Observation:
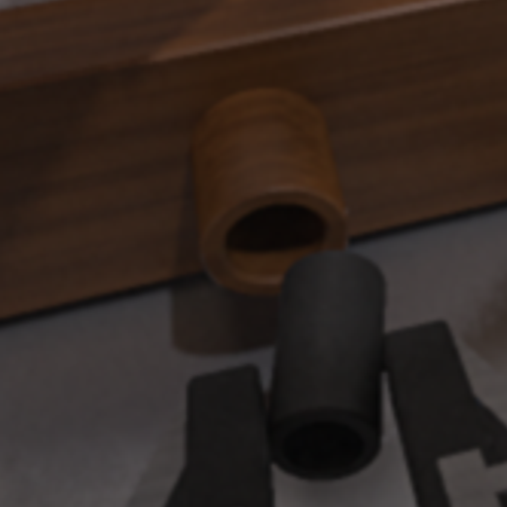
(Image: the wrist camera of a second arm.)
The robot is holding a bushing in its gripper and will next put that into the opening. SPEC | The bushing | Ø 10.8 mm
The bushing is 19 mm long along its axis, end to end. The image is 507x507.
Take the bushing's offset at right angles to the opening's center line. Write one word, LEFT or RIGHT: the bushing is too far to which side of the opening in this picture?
RIGHT

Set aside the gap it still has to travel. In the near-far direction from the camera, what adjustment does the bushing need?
Move it farther from the camera.

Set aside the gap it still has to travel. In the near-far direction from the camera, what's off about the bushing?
It's too near the camera.

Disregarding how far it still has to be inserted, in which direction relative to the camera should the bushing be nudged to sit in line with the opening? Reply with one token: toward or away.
away

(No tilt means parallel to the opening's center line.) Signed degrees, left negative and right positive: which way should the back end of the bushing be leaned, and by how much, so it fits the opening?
+11°

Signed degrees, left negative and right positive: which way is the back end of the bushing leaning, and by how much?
-11°

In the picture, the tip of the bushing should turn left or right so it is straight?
left
